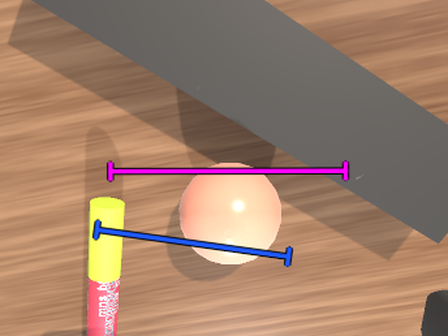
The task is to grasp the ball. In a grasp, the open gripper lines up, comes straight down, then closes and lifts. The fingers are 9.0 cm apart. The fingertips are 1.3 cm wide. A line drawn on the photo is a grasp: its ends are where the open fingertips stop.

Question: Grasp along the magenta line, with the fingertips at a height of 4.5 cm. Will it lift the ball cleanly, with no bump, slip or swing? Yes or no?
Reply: No
